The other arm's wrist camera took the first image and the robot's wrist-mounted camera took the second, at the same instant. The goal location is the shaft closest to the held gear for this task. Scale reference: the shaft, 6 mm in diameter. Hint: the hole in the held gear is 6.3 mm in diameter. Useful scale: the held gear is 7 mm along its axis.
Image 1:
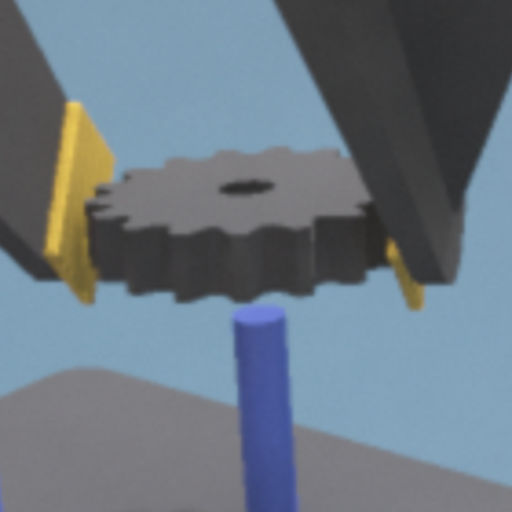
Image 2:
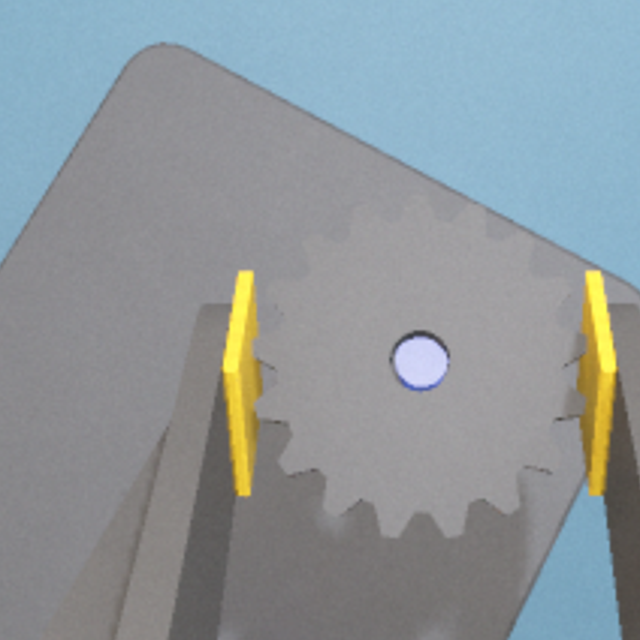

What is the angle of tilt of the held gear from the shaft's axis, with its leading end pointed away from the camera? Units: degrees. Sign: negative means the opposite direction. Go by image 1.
-2
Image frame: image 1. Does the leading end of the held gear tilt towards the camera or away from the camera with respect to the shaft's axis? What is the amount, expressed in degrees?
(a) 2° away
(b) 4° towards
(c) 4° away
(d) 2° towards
d
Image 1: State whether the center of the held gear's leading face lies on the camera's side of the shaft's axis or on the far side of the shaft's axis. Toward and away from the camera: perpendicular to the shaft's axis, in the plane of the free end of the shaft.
camera's side
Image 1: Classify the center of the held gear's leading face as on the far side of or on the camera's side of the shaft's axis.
camera's side
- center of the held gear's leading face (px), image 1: x=250, y=252
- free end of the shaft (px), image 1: x=258, y=313
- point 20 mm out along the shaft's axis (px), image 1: x=247, y=141
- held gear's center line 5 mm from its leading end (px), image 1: x=247, y=208
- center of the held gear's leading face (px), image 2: x=419, y=366
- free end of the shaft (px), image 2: x=421, y=359
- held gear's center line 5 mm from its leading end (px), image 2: x=419, y=362
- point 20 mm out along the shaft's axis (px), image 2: x=421, y=348
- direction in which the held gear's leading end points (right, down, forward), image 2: [0.00, 0.31, 0.95]
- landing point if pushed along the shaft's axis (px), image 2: x=419, y=370
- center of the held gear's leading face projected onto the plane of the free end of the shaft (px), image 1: x=254, y=317
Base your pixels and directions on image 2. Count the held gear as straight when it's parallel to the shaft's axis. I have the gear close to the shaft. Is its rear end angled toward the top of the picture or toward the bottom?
Top
